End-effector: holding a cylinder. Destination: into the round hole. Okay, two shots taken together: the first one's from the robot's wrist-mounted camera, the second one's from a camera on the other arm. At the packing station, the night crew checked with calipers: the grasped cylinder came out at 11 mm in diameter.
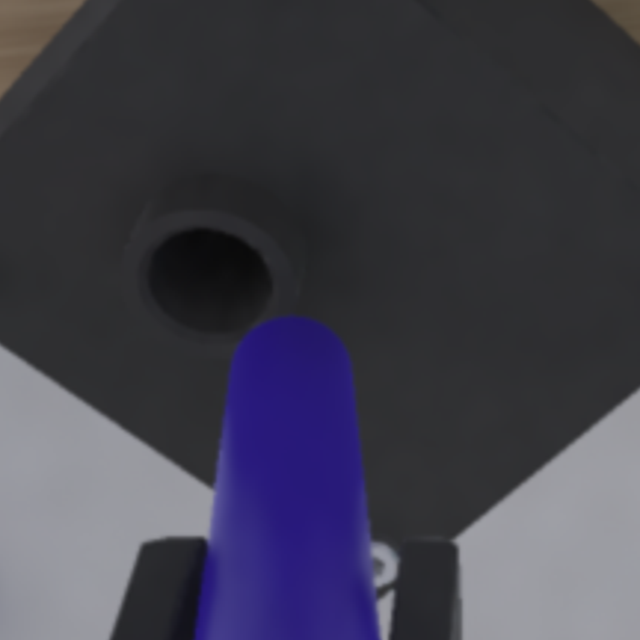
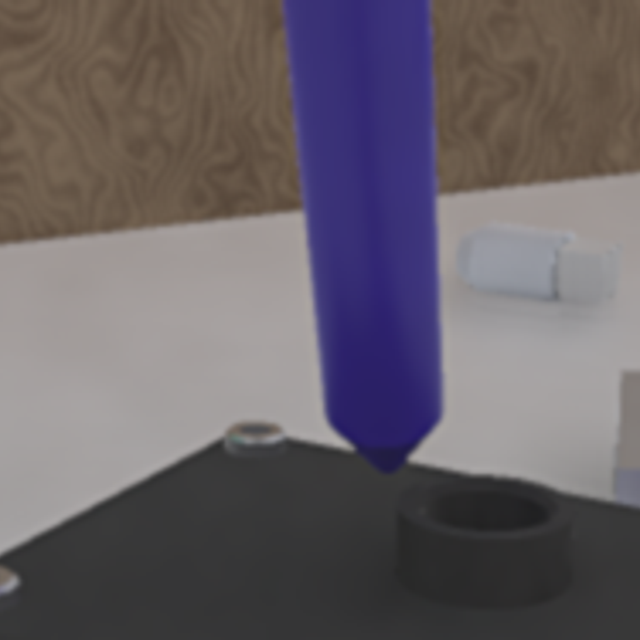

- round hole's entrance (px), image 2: (486, 505)
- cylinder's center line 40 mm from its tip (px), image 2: (359, 48)

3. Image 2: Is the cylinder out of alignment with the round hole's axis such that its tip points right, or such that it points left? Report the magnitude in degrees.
right, 3°

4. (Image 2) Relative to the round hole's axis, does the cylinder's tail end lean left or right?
left

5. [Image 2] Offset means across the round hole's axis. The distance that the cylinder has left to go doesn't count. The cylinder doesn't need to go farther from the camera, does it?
No, it doesn't.
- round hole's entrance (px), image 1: (208, 286)
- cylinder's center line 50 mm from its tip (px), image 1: (289, 566)

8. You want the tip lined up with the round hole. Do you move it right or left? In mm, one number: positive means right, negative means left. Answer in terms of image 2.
9.3

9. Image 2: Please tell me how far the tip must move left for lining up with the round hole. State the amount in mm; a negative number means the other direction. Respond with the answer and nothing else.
-9.3
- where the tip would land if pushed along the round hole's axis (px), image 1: (294, 340)
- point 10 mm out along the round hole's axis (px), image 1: (187, 345)
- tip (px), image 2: (388, 466)
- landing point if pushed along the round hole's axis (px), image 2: (388, 488)
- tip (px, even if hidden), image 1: (291, 353)
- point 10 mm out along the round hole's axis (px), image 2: (490, 399)

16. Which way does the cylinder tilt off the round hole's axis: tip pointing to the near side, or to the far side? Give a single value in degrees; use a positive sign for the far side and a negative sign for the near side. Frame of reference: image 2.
20

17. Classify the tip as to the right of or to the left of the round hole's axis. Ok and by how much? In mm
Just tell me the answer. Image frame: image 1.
right, 9.3 mm

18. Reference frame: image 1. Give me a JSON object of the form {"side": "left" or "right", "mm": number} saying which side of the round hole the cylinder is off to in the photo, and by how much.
{"side": "right", "mm": 9.3}
